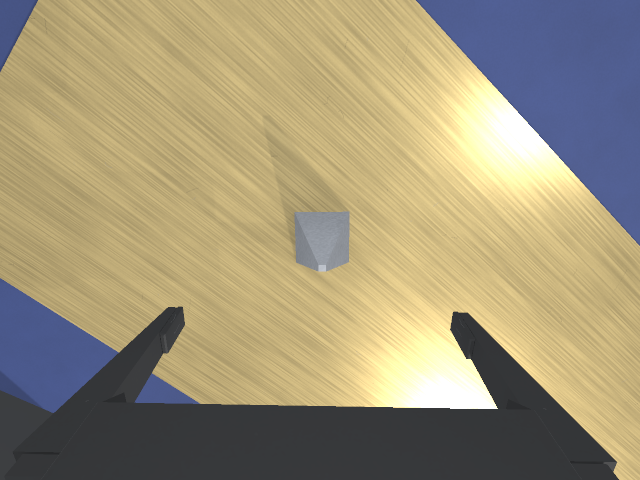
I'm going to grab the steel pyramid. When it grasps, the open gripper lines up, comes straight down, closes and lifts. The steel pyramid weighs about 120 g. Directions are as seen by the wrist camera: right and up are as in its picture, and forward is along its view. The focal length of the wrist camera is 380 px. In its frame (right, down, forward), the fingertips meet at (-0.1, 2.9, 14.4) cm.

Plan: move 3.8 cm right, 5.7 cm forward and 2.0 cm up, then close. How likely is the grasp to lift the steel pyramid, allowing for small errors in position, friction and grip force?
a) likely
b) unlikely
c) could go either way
a

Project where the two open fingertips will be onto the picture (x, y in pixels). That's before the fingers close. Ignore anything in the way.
(294, 256) and (485, 260)

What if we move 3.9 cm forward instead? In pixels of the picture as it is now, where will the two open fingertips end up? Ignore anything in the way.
(213, 299) and (423, 303)

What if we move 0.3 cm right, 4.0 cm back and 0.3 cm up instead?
(142, 334) and (510, 341)
